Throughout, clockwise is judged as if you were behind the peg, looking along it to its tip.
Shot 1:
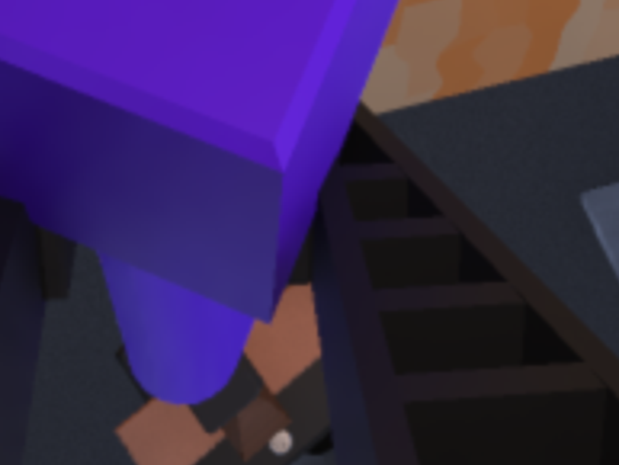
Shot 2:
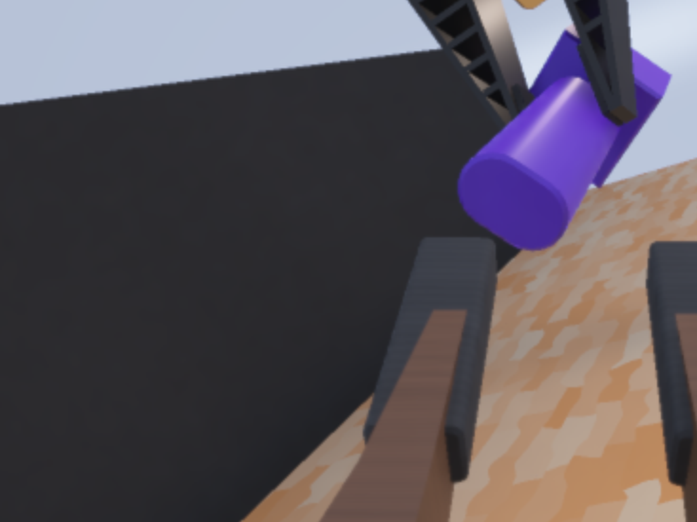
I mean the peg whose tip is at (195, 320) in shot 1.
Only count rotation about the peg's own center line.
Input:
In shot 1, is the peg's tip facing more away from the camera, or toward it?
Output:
Away
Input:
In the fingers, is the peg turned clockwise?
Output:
Yes
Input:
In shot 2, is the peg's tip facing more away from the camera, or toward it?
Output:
Toward
